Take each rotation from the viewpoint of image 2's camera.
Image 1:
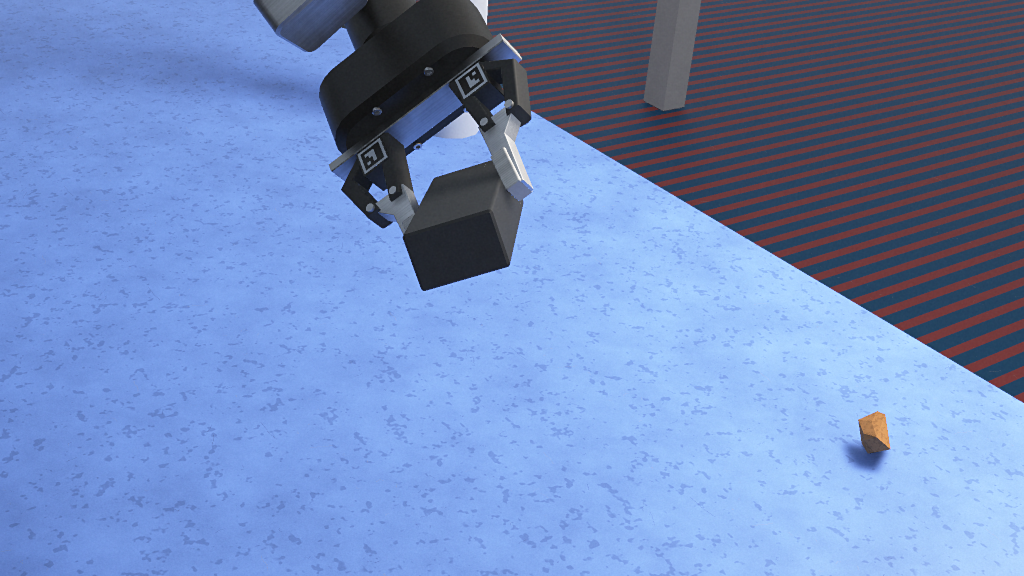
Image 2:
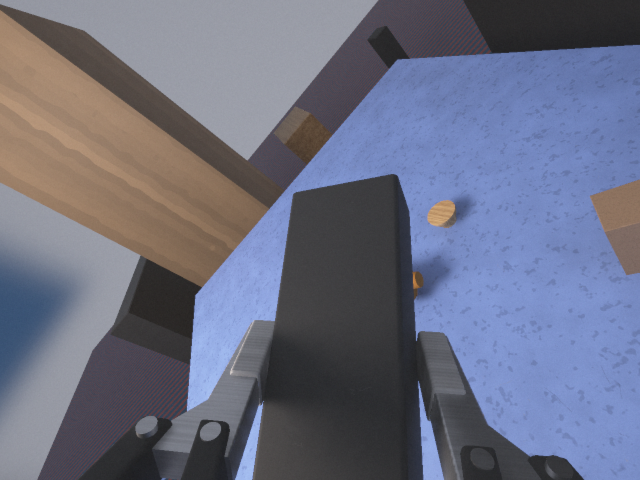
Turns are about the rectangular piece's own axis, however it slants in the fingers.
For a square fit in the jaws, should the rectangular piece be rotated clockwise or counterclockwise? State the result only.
clockwise
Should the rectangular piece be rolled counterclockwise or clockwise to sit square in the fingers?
clockwise
